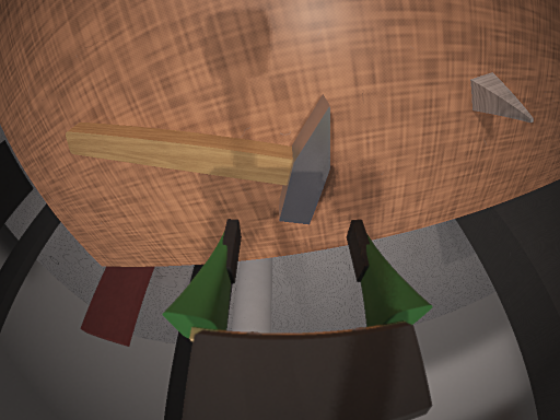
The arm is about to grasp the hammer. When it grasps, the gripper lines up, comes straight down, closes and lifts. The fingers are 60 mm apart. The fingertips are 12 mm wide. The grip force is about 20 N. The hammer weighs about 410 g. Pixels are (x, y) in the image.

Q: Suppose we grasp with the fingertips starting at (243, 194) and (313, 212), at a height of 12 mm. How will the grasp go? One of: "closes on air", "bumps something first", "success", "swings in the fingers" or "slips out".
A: success
